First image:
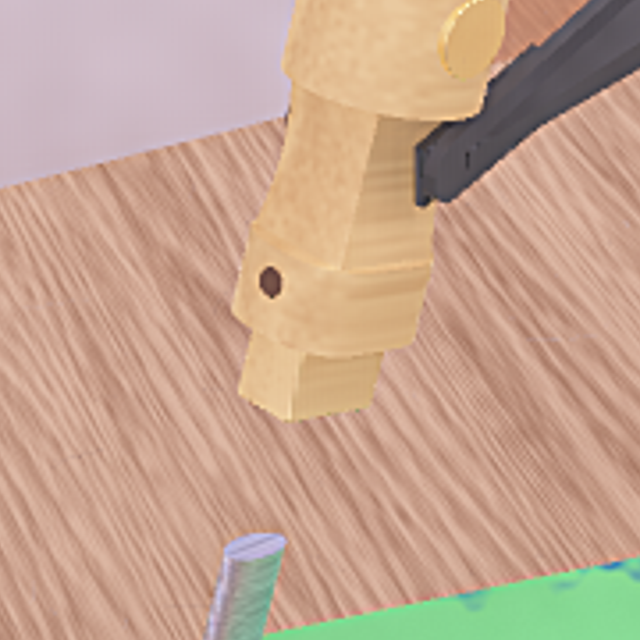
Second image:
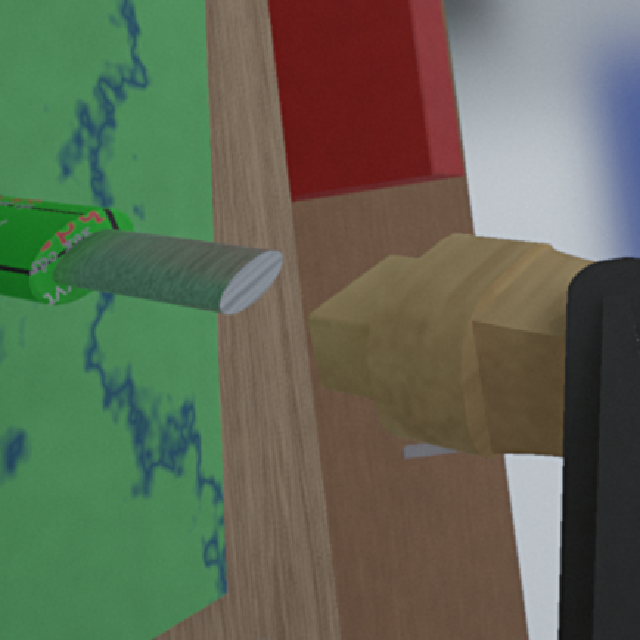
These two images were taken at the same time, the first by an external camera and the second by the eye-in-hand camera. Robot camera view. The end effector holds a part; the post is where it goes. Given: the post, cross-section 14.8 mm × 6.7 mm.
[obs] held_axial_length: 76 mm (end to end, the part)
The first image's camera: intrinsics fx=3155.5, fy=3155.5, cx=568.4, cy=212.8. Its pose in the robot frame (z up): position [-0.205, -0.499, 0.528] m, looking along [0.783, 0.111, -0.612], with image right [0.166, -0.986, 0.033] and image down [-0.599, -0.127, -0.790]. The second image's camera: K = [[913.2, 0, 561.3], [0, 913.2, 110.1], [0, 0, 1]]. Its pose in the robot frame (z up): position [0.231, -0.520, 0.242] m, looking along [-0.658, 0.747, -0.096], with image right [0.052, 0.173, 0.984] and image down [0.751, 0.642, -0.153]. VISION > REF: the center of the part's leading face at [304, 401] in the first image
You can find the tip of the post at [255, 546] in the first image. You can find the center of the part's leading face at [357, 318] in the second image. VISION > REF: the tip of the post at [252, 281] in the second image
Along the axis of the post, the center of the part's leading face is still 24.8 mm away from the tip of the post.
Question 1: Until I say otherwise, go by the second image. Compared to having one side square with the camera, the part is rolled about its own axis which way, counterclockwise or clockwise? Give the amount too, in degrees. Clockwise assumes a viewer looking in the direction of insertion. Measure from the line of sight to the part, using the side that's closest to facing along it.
35 deg counterclockwise
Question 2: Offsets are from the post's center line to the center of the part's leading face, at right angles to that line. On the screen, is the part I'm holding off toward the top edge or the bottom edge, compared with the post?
bottom
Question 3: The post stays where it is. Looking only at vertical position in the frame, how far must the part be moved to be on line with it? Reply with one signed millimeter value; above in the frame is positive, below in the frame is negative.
+3.0 mm
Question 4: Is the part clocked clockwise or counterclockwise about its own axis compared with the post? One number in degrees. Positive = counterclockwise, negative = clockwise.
-10
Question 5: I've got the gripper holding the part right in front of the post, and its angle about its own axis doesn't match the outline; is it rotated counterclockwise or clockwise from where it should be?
It's rotated 10° clockwise from where it should be.
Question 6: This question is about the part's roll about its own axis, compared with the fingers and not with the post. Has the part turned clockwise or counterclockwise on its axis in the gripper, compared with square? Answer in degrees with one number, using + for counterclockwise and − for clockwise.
-10
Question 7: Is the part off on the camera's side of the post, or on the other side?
the camera's side
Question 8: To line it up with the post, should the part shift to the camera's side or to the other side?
the other side
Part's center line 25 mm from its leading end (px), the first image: [339, 256]
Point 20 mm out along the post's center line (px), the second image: [349, 296]
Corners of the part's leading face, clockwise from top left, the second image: [304, 315], [391, 252], [403, 320], [320, 390]
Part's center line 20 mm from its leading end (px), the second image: [472, 337]
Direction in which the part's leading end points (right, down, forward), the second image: [-0.89, -0.03, 0.45]
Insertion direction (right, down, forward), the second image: [-0.89, -0.03, 0.45]
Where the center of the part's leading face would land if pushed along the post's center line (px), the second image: [234, 297]
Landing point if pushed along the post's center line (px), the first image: [270, 539]
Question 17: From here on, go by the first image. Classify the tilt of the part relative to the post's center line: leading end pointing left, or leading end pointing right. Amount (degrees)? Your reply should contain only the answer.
0 deg
